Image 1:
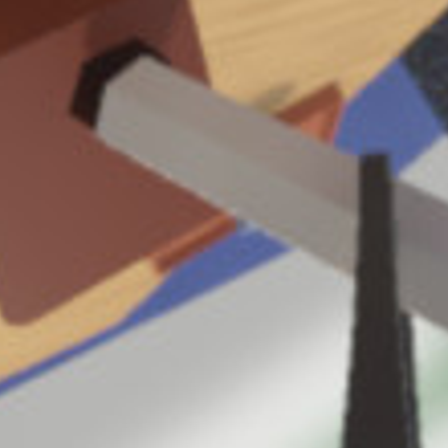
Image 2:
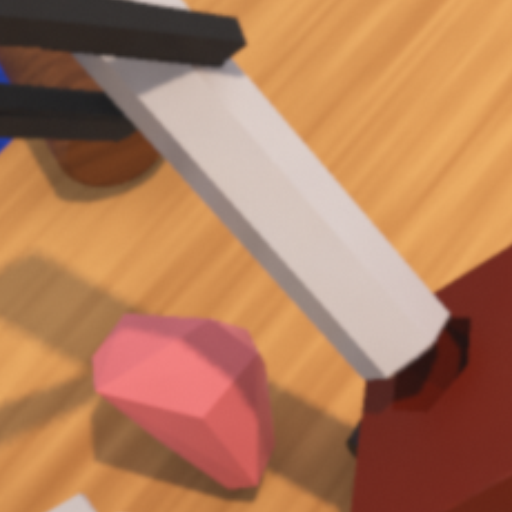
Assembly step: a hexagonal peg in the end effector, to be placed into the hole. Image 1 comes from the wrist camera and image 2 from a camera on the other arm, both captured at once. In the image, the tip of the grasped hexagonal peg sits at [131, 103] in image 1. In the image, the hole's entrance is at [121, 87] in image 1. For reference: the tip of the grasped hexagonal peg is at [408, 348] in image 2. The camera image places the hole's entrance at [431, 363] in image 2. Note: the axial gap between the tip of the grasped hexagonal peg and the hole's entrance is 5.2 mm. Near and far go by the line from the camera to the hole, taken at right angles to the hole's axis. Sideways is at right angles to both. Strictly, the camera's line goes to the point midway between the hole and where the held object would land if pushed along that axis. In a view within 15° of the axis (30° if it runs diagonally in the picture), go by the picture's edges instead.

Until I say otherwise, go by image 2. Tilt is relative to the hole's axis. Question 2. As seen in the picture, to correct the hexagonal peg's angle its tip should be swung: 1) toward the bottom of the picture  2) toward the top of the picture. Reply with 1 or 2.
2
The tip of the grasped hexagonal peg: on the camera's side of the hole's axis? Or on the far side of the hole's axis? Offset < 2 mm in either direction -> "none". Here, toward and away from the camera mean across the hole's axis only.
none
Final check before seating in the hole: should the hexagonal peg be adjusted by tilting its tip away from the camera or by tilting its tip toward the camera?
It should be adjusted by tilting its tip 13° away from the camera.
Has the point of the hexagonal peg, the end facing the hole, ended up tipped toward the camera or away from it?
Toward the camera
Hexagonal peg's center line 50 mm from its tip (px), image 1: [357, 220]
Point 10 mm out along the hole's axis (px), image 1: [141, 116]
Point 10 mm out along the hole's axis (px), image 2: [385, 335]
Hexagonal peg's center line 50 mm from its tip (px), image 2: [199, 110]
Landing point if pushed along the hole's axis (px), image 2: [432, 363]
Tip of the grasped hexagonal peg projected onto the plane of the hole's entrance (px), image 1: [120, 88]
